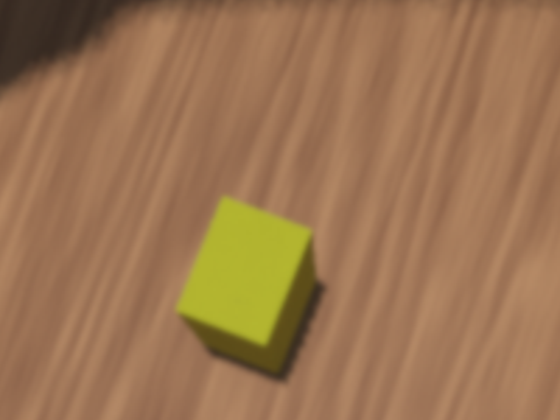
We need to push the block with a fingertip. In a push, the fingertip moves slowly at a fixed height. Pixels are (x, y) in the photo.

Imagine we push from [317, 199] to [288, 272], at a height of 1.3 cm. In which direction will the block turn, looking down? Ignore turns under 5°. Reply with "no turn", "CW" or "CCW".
CW
